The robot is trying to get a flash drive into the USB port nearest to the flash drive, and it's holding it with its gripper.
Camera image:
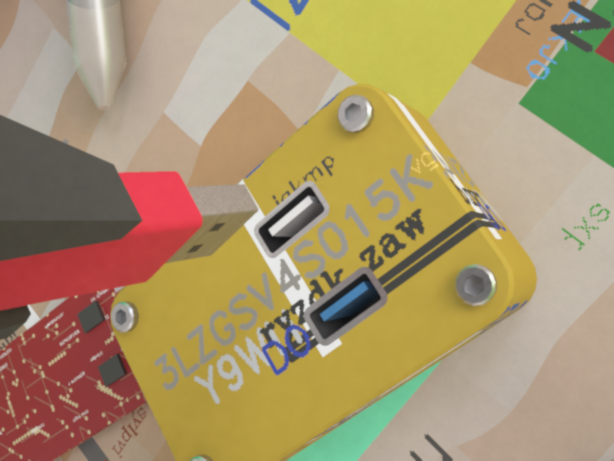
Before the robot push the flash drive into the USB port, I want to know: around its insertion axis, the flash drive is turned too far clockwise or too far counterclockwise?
Too far clockwise
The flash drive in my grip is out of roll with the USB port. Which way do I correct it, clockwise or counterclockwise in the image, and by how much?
Counterclockwise, by 2.5°.
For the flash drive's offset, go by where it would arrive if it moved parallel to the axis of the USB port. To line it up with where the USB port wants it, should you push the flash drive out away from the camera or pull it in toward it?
Push out
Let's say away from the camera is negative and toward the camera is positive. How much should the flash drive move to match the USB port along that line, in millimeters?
-0.8 mm
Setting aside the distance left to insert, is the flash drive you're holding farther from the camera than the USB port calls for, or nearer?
Nearer
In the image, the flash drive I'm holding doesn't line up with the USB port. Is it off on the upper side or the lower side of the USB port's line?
lower
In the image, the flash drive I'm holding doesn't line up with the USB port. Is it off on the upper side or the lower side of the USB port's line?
lower
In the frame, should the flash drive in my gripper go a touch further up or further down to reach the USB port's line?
up
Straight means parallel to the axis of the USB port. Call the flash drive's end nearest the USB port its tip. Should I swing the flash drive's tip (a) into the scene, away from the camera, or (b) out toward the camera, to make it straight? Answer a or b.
a
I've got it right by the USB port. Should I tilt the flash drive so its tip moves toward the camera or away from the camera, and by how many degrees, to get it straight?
Tip away from the camera, 8.1°
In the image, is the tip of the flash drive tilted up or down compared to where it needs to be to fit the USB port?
up
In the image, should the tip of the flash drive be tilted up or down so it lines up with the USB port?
down
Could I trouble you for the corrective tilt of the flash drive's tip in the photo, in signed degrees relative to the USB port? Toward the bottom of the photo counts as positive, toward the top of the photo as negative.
+7.5°
